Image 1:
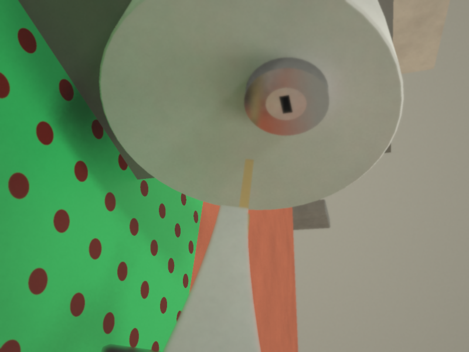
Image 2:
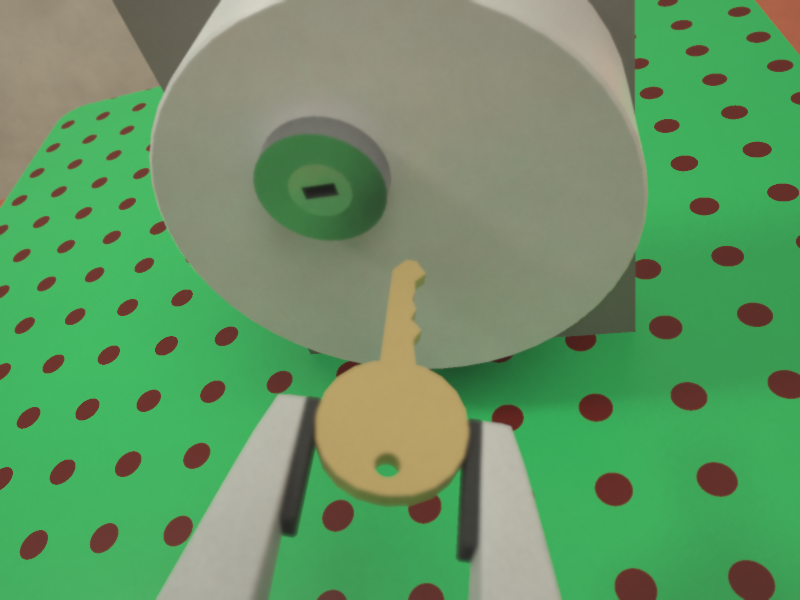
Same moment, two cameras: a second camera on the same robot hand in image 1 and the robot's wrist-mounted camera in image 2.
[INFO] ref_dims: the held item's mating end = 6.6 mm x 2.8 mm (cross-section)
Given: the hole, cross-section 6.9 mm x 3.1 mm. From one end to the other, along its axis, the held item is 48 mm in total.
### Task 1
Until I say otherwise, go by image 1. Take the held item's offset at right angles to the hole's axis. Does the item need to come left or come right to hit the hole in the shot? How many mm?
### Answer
Right, 10.3 mm
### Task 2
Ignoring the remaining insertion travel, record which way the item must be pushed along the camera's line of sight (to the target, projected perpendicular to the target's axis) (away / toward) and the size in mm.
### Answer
Toward, 18.6 mm
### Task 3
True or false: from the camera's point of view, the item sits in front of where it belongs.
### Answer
False
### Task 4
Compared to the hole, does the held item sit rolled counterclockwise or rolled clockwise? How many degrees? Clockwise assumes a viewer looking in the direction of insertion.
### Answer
19 deg clockwise
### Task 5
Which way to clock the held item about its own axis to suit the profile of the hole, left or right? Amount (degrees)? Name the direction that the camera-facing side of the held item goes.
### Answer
19 deg left
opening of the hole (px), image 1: (285, 104)
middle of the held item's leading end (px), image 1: (249, 161)
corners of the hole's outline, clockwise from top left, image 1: (278, 96), (289, 94), (292, 112), (282, 113)
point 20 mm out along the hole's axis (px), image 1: (284, 149)
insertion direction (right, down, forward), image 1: [0.12, -0.74, 0.66]
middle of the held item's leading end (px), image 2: (410, 265)
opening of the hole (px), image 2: (320, 191)
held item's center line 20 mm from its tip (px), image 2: (401, 347)
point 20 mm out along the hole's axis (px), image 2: (298, 264)
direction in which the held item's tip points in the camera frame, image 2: [0.11, -0.74, 0.66]
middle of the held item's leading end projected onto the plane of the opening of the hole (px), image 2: (414, 238)
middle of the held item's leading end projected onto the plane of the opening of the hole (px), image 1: (251, 145)
